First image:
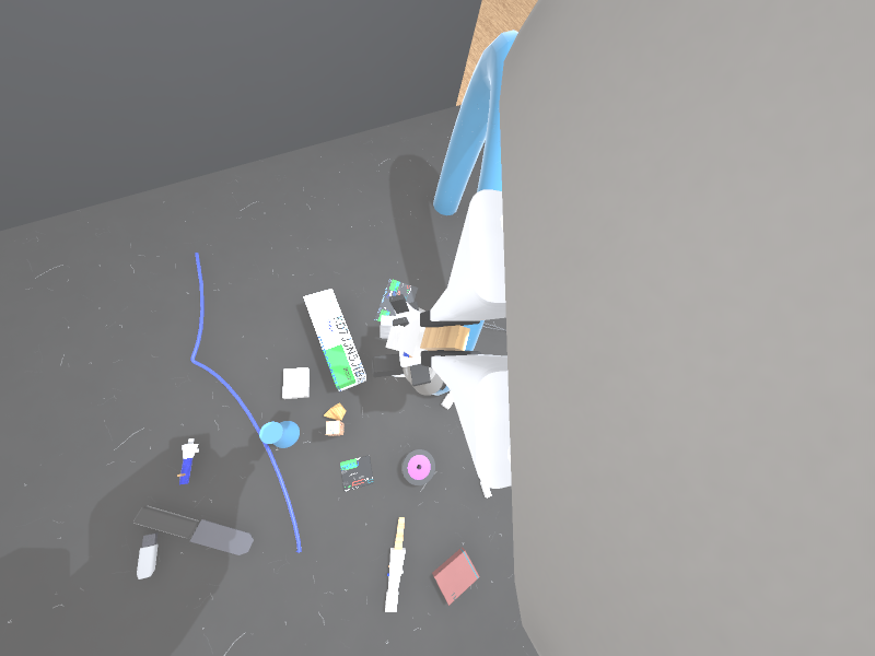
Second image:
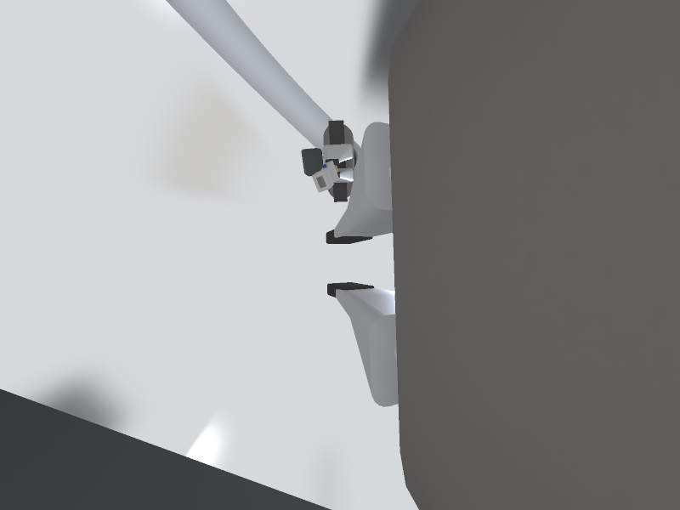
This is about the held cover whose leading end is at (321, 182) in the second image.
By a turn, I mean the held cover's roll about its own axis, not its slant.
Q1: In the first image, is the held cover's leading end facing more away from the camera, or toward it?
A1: Away

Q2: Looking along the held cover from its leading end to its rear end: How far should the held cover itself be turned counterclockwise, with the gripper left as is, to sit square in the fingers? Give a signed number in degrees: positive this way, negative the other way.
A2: -17
